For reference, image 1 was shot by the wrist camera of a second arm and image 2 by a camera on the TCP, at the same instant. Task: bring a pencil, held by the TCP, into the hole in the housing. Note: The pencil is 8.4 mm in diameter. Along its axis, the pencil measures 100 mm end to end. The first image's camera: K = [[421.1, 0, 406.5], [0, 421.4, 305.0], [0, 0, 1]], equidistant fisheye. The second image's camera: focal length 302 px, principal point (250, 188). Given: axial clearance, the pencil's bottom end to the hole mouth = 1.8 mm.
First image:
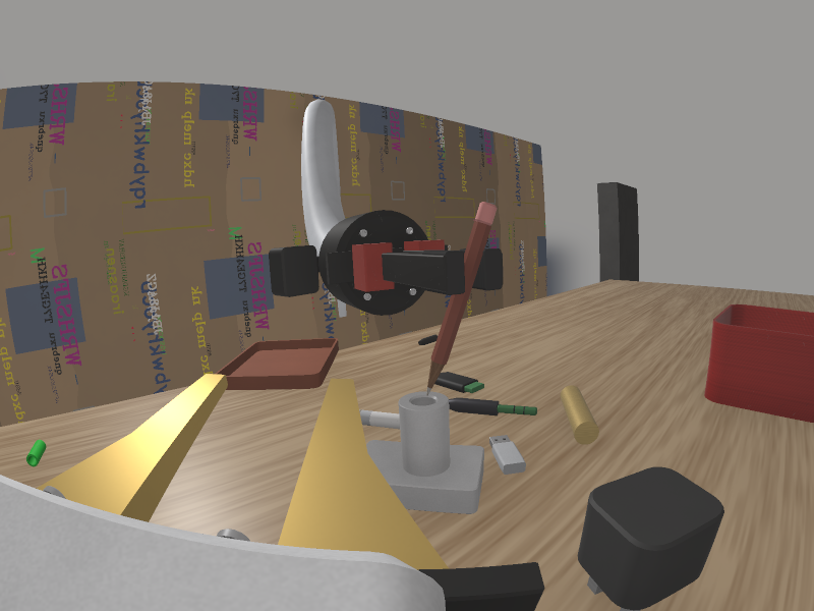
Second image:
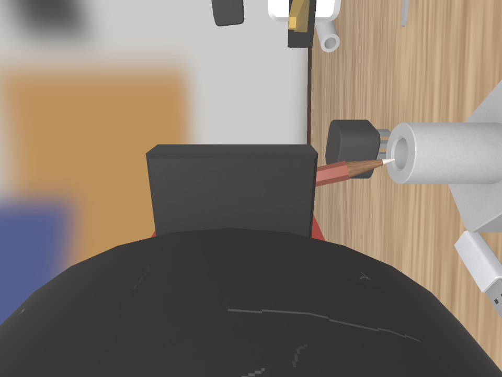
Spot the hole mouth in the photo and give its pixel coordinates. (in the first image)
(423, 400)

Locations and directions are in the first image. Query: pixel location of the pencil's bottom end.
(426, 395)

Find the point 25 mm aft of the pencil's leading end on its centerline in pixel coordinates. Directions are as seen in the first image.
(442, 350)

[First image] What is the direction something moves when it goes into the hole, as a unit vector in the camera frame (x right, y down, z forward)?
[0.05, 0.99, 0.16]

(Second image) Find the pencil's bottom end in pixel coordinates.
(394, 159)

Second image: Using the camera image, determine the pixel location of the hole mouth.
(399, 153)

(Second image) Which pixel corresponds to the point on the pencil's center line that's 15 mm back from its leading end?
(357, 167)

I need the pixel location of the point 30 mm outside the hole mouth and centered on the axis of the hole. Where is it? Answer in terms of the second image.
(327, 153)

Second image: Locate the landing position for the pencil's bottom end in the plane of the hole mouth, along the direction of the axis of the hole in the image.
(398, 159)

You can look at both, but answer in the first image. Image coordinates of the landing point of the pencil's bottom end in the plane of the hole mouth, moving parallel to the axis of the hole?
(427, 398)

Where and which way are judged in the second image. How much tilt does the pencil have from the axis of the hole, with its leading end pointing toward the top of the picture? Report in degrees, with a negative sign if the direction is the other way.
14

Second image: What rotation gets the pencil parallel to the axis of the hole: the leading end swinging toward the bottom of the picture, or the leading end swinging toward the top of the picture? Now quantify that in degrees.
14° down

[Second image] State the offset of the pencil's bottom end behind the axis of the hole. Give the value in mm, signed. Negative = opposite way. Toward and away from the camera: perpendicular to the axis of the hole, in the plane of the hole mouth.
0.0

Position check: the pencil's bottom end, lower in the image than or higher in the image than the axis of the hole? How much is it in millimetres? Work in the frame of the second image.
2.4 mm lower

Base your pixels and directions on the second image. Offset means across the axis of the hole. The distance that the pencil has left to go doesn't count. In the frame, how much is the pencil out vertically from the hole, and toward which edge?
2.4 mm, toward the bottom edge

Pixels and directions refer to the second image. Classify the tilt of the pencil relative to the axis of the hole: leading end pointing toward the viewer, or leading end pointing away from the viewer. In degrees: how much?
14° toward
